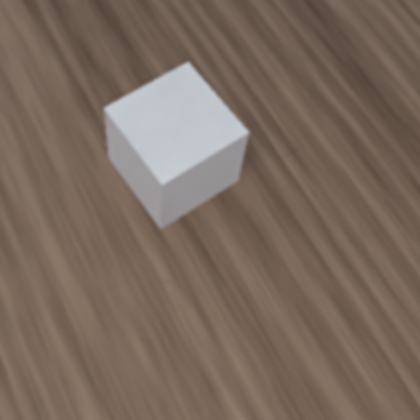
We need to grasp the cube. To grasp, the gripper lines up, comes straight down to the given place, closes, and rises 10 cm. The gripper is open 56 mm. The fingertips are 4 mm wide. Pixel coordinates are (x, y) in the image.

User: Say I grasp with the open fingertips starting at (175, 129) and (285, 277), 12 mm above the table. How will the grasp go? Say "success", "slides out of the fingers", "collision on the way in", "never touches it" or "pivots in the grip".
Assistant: collision on the way in
